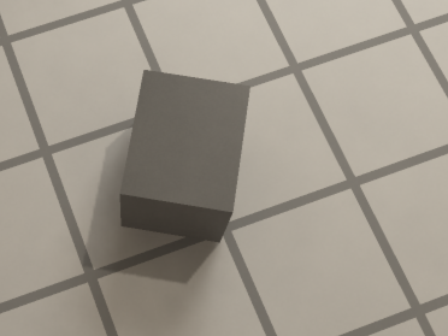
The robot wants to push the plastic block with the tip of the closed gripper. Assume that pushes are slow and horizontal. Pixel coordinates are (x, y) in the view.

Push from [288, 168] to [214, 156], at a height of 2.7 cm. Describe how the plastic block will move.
It slides along with almost no turn.
